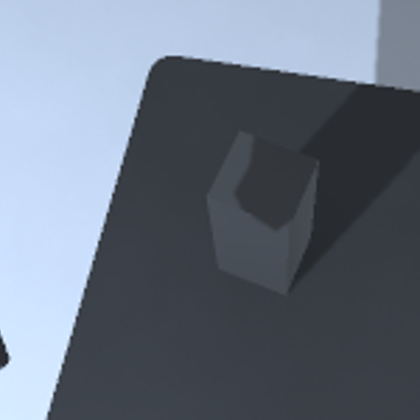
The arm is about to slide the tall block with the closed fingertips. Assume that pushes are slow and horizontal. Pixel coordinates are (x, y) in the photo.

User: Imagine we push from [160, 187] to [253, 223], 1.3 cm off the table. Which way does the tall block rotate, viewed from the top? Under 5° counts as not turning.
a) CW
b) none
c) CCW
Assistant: a
